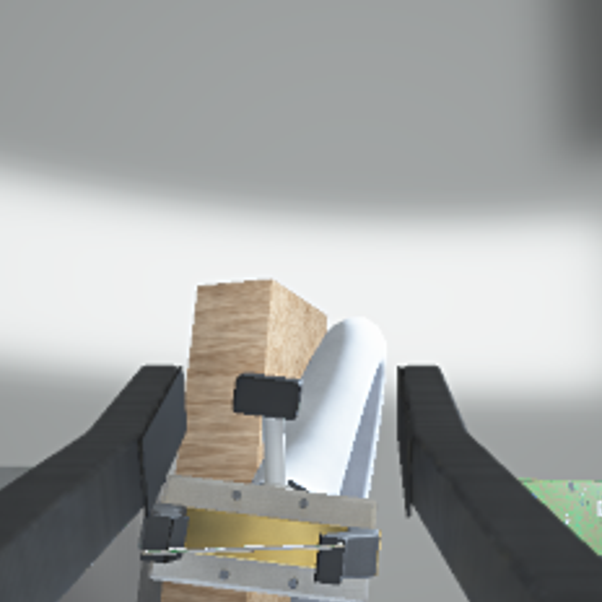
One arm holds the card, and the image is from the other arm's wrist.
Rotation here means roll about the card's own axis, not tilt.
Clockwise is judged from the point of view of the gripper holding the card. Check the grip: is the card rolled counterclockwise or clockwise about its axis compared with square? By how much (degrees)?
clockwise, 8°

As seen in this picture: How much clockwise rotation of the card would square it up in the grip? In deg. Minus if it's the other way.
8

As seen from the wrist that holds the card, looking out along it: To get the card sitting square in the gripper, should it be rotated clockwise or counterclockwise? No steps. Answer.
counterclockwise
